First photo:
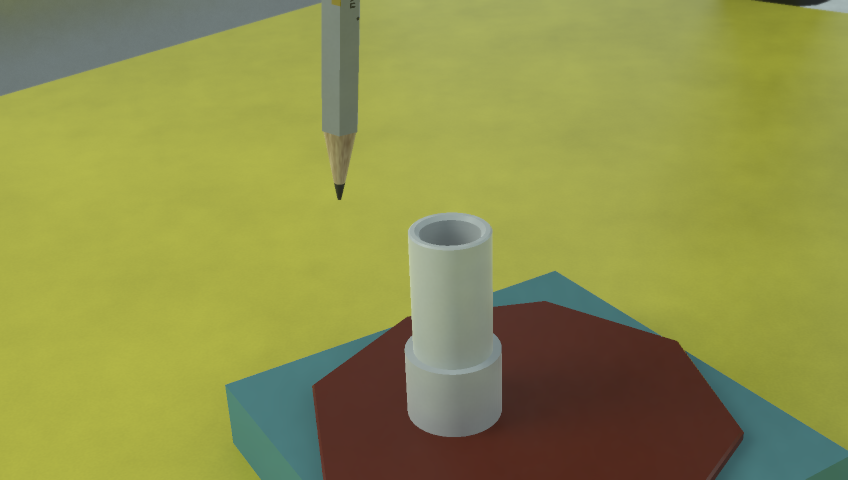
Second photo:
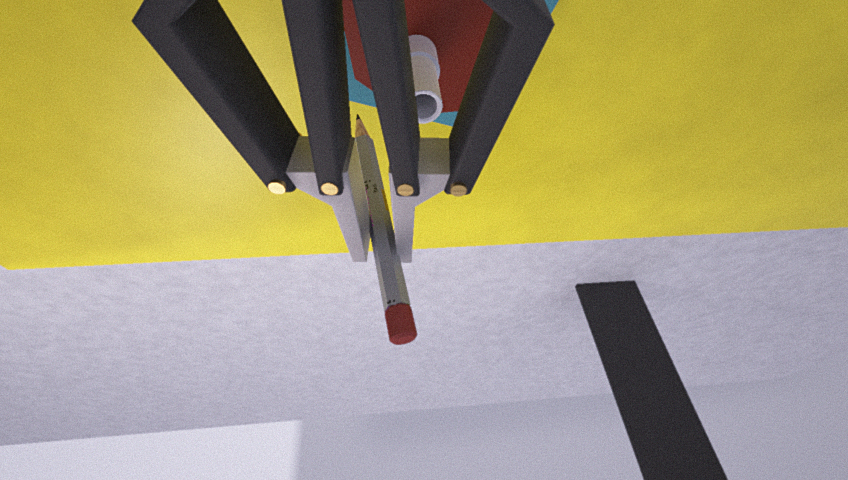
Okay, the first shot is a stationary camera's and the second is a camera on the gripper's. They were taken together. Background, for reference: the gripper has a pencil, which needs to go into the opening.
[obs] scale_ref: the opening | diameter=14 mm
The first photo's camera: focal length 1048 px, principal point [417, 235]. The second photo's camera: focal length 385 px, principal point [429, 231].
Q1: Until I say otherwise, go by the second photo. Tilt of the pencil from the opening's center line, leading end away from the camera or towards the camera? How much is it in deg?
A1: towards, 2°

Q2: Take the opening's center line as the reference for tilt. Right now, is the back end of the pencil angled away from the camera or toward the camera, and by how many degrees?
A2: Away from the camera, 2 degrees

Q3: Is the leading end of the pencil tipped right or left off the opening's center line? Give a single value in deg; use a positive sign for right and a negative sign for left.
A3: -9

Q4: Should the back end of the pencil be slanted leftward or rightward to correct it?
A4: It should be slanted leftward.

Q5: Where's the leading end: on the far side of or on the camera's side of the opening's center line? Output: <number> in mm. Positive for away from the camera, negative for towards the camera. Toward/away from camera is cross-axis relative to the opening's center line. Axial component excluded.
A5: 3.0

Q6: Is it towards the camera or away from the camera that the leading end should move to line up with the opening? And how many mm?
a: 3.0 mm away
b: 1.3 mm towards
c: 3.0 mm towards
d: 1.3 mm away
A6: c
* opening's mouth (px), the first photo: [450, 229]
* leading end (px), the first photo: [339, 199]
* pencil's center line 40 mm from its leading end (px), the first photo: [340, 42]
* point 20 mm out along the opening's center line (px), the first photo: [447, 145]
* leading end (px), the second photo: [357, 114]
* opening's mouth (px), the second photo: [423, 107]
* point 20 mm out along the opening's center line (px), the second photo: [426, 134]
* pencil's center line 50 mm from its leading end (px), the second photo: [373, 193]
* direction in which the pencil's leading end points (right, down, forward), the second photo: [-0.23, -0.81, 0.54]
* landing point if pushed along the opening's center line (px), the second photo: [357, 114]
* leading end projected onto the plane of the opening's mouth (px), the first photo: [339, 200]

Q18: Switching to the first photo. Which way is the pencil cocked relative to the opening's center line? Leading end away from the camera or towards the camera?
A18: away

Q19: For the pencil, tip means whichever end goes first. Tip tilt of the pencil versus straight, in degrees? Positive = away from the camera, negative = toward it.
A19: +8°
